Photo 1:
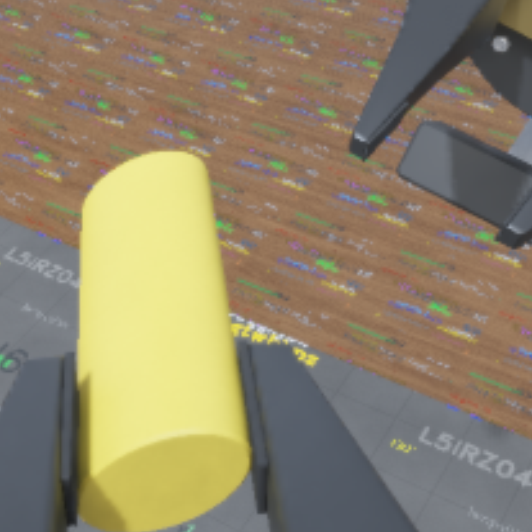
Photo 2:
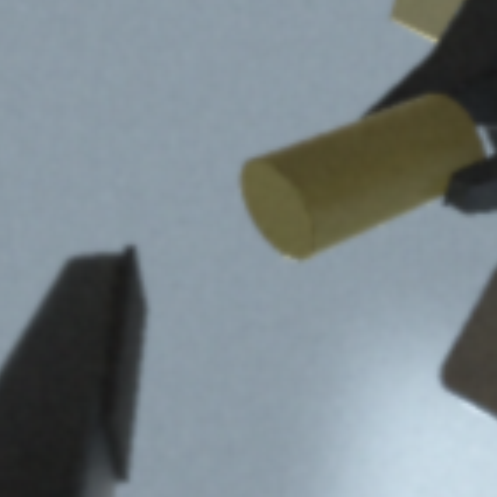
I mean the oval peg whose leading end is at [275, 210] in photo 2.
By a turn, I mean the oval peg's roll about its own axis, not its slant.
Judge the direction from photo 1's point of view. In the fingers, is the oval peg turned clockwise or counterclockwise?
Counterclockwise
